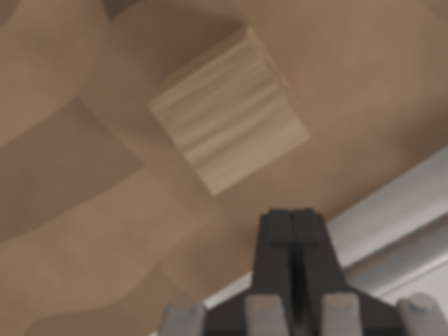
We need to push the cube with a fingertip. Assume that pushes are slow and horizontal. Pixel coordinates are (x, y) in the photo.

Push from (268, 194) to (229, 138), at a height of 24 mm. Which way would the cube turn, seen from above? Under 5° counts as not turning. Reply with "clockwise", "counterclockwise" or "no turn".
clockwise
